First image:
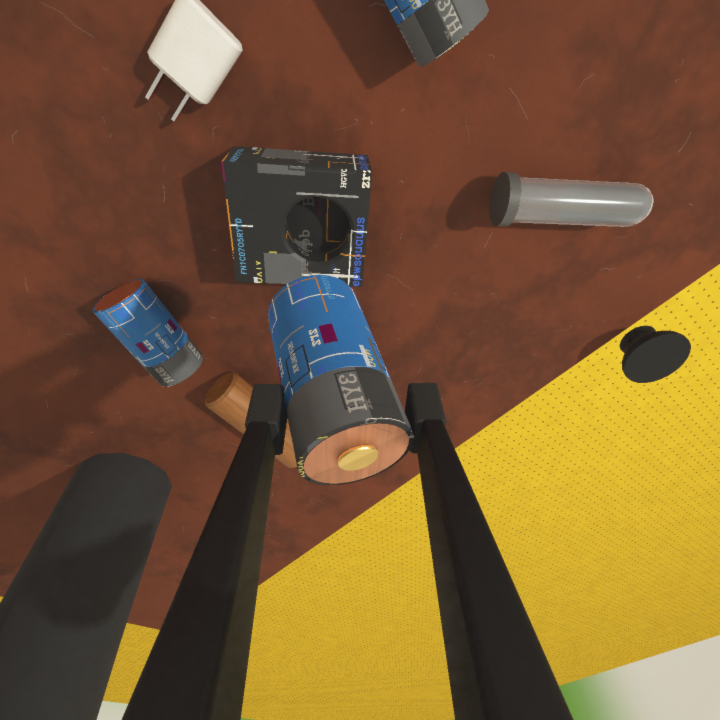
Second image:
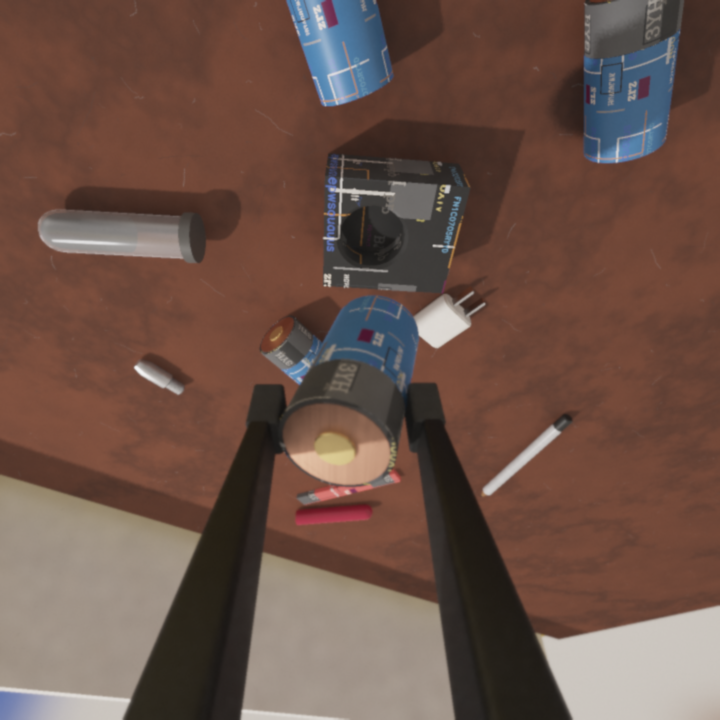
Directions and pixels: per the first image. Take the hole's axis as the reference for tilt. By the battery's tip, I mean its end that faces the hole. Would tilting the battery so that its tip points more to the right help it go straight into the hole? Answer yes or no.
yes

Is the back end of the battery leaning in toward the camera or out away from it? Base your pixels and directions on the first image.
away

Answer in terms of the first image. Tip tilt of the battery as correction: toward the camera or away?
As correction, the tip should be tilted 8° away from the camera.

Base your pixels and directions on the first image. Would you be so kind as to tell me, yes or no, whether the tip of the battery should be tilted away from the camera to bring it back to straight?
Yes
